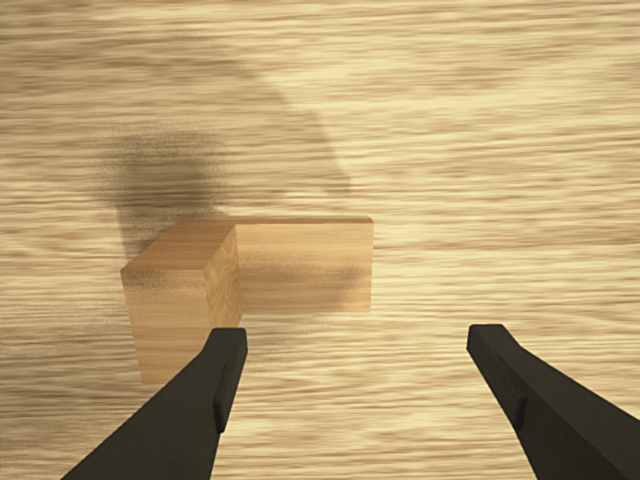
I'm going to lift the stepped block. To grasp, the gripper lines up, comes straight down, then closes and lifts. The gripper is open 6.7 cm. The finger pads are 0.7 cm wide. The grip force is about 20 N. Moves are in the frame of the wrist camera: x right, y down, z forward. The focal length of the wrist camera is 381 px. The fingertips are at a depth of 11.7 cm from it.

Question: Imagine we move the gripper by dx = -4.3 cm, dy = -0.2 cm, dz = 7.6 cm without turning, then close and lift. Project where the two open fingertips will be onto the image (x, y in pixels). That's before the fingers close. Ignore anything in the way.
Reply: (190, 296) and (322, 294)

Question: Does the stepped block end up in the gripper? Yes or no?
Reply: No
